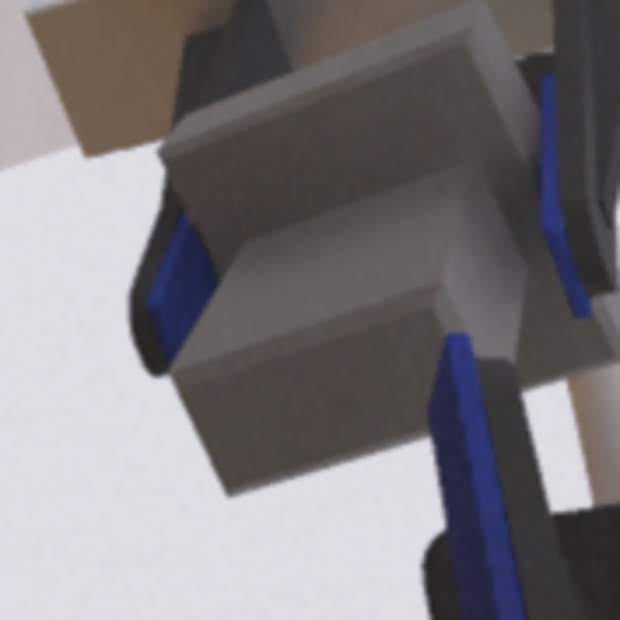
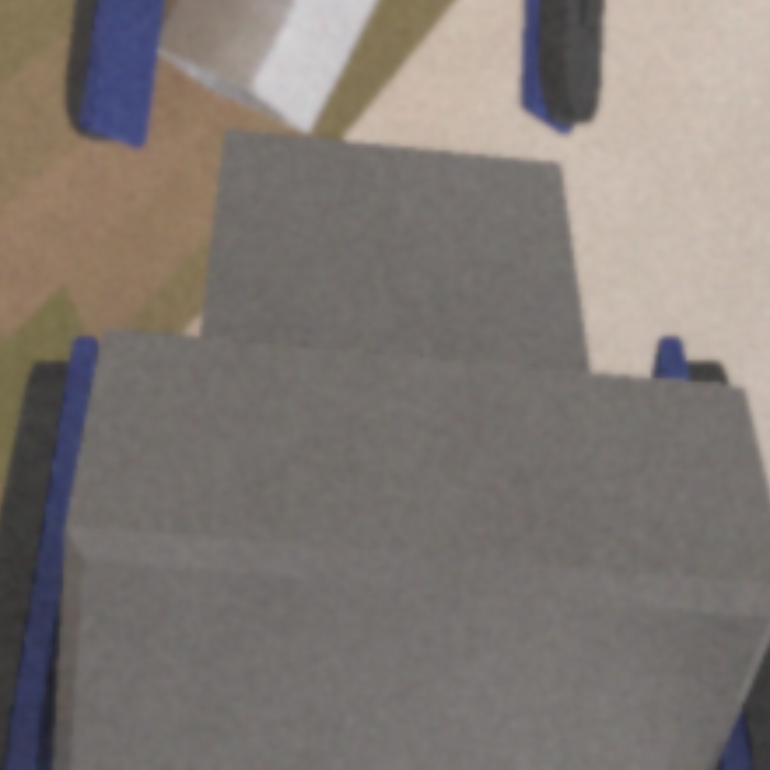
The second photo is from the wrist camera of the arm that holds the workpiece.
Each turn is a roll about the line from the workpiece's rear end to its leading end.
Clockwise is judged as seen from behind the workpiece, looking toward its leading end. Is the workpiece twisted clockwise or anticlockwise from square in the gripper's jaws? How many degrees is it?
Clockwise, 8°
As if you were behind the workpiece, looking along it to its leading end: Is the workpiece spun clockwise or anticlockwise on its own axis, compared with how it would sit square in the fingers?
Clockwise
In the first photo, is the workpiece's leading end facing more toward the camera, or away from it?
Toward
